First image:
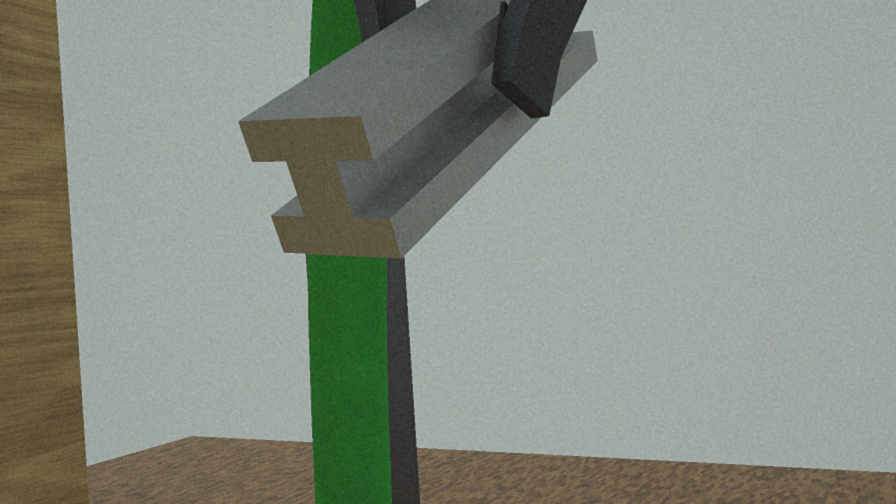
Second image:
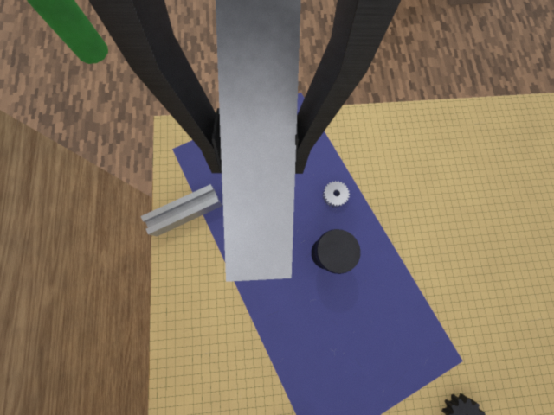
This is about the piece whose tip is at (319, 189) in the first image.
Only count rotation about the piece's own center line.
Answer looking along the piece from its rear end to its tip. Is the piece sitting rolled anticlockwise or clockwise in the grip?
Anticlockwise
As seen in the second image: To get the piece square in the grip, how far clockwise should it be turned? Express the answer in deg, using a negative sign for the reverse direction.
+6
